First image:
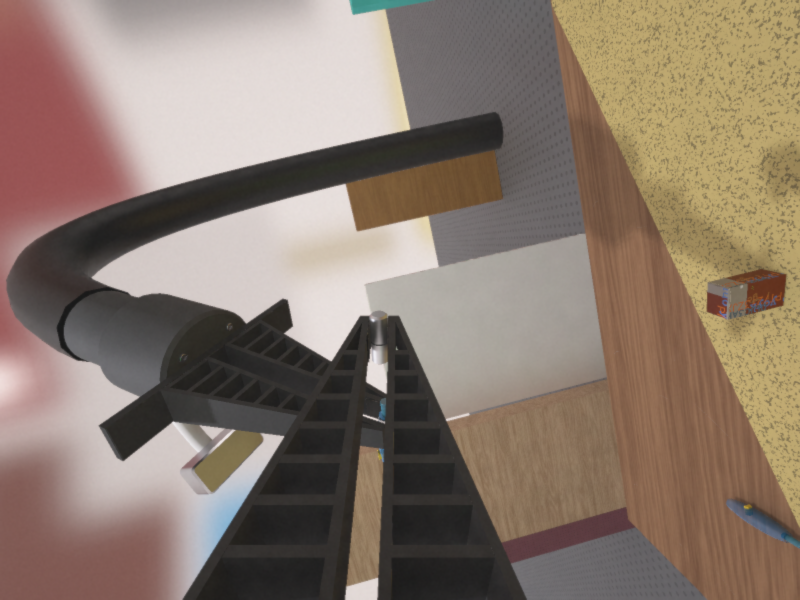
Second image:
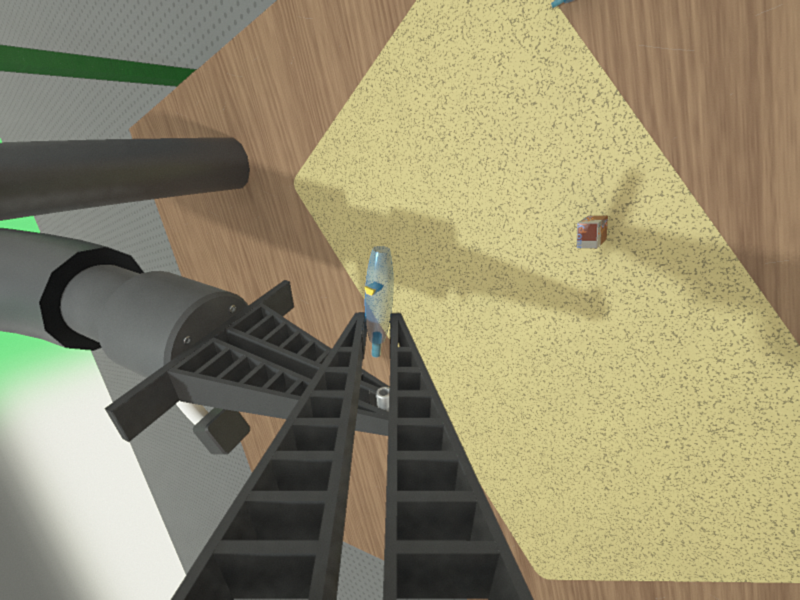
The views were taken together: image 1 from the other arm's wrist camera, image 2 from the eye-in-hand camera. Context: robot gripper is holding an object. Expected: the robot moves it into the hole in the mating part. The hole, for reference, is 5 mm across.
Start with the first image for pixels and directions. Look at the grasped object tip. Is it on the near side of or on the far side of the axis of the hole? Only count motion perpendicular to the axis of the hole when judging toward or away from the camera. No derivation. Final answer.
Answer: Near side
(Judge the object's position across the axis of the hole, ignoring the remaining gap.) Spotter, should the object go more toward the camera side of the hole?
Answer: No
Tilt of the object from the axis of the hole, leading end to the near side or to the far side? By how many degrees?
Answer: Unclear from this view: somewhere between 26° to the near side and 3° to the far side. A closer look or another angle would help.
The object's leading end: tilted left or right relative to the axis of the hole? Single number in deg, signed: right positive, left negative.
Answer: -4
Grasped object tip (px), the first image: (384, 401)
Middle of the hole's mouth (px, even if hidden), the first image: (380, 359)
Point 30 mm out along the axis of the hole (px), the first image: (382, 410)
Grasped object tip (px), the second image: (376, 354)
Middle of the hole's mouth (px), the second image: (384, 392)
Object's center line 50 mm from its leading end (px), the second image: (380, 258)
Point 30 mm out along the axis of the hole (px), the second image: (378, 343)
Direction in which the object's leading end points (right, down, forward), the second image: [-0.07, 0.86, 0.51]
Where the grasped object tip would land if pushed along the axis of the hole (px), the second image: (380, 388)
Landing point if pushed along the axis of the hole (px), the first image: (383, 363)
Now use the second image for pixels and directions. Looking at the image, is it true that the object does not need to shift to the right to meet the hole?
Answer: No
